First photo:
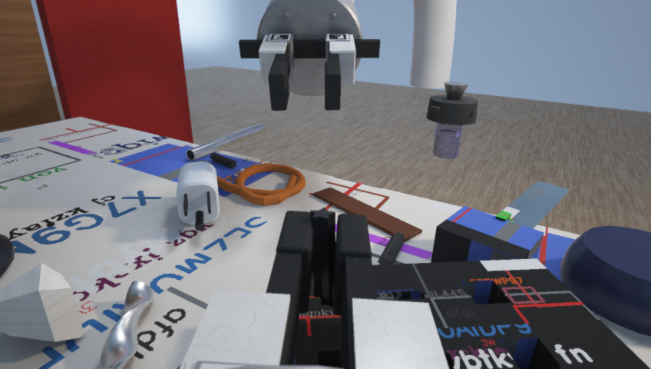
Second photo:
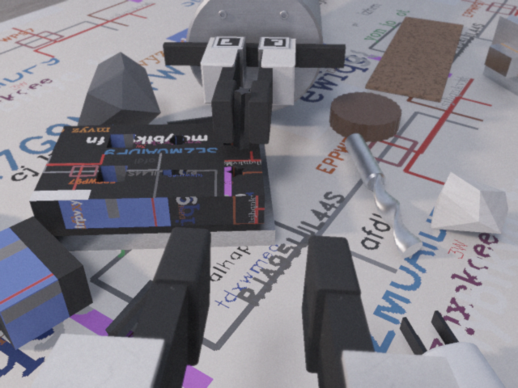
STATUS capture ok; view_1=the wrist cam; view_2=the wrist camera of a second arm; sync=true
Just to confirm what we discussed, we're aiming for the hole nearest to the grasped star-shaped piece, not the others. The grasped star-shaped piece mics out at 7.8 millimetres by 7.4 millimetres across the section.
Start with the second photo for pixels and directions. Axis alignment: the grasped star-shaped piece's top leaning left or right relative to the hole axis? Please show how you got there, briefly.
Tip at [241, 146]
20 mm back along its center line: [242, 109]
If it were straight, that would be at [241, 109]
The difference has a component of 1.3 px right
At about 2.18 px/mm, that's 1.3 / 2.18 = 0.6 mm
Its top leans asin(0.6 / 20) = 2° that way, so its tip points left
Final answer: Right
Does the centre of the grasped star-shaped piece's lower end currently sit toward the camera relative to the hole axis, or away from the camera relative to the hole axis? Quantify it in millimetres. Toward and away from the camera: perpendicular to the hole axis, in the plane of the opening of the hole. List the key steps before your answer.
The second photo: tip at [241, 146], hole at [236, 171]
The first photo: tip at [323, 291], hole at [328, 298]
Let g be the gap along the axis, d the offset away from the second photo's camera, and s the offset to the right in the second photo
s ≈ 2.7 mm
In the second photo it looks 12.0 mm out along the axis: 0.82 g + 0.57 d = 12.0
In the first photo it looks 2.1 mm out along the axis: 0.77 g - 0.64 d - 0.07 s = 2.1
Solving: g = 9.3 mm, d = 7.6 mm
Final answer: Away, 7.6 mm
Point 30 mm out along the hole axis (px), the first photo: [331, 226]
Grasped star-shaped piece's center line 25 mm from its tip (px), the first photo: [322, 225]
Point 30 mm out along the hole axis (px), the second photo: [235, 115]
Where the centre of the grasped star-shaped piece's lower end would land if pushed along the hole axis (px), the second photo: [241, 162]
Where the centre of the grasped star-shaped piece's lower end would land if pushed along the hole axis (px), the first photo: [322, 313]
